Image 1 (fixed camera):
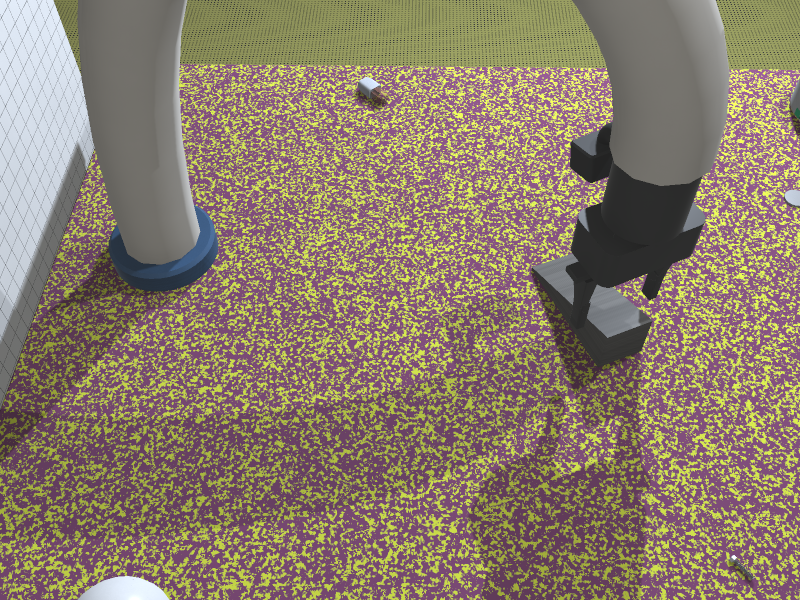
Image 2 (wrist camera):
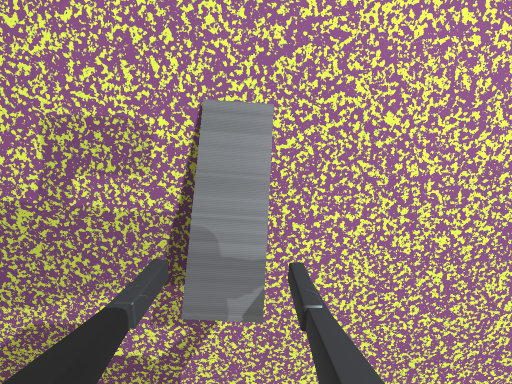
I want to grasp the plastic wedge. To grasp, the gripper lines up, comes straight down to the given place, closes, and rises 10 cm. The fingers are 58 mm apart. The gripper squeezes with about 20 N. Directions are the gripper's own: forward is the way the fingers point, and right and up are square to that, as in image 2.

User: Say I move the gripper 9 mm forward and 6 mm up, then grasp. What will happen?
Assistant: It's held firmly, and lifts cleanly.
